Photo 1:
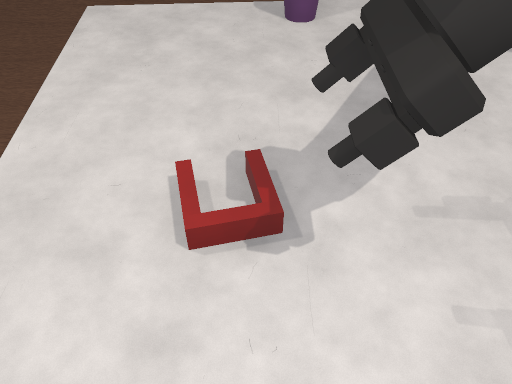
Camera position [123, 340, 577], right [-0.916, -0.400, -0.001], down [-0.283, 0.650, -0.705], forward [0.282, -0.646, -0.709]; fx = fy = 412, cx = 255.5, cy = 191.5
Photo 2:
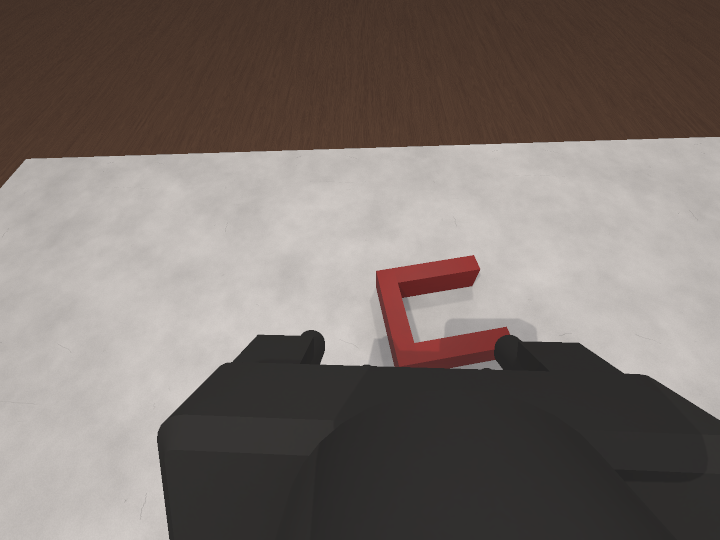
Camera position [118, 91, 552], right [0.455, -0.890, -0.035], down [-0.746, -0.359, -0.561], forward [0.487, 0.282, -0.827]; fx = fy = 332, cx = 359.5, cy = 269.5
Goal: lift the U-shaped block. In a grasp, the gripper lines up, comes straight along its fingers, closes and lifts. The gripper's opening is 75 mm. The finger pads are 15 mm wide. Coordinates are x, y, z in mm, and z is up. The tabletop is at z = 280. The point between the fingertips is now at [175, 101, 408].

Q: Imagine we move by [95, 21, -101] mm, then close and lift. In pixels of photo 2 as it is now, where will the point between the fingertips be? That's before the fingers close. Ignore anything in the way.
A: [417, 284]

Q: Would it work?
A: Yes.

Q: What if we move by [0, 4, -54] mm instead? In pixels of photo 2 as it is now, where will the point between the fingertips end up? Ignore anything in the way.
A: [394, 378]

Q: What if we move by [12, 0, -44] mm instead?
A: [410, 357]
